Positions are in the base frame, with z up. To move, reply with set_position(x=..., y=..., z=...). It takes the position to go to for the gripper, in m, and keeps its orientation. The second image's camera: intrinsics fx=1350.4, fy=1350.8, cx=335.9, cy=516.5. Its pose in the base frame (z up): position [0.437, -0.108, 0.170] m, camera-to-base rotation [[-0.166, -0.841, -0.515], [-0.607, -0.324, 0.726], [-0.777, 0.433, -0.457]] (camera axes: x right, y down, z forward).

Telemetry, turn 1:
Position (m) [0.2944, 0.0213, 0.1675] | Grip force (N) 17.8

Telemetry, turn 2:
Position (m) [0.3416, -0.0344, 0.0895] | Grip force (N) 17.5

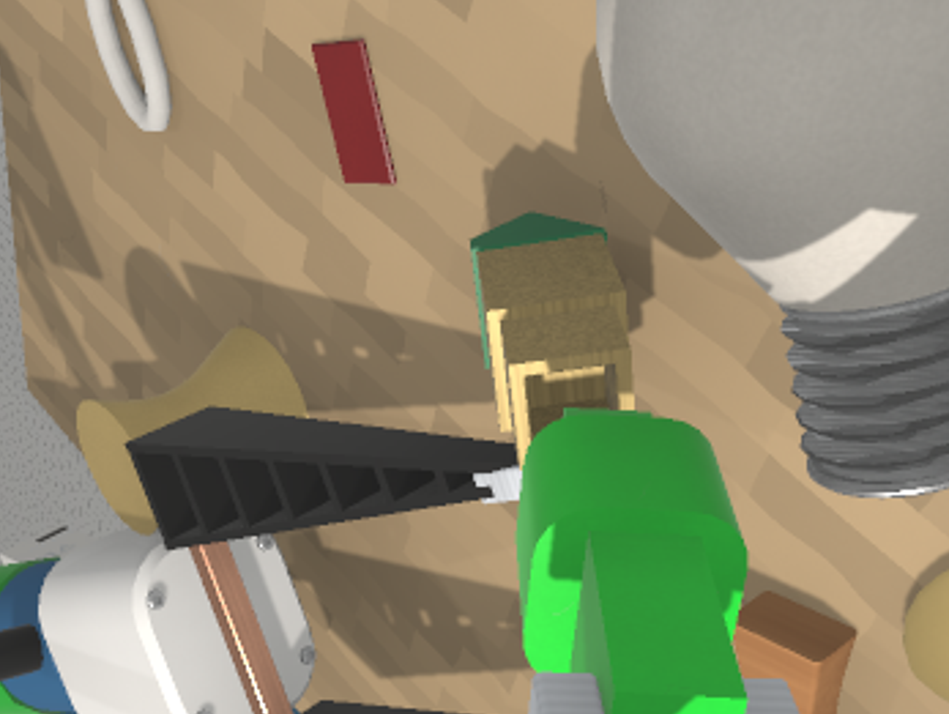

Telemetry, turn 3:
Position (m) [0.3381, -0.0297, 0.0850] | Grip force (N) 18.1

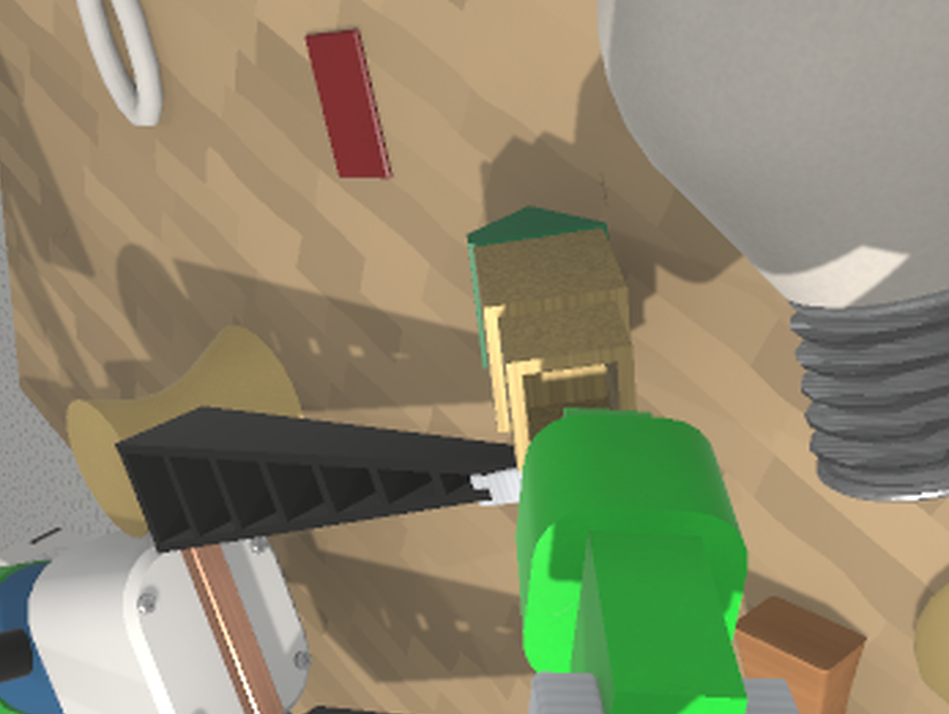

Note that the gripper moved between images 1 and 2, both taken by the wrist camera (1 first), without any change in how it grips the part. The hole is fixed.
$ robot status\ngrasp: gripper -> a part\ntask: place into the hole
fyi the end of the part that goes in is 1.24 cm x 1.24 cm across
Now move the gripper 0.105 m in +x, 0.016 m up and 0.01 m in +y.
set_position(x=0.4431, y=-0.0197, z=0.1010)
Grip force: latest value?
18.1 N
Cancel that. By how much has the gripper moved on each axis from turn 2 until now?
[-0.0035, 0.0047, -0.0045]
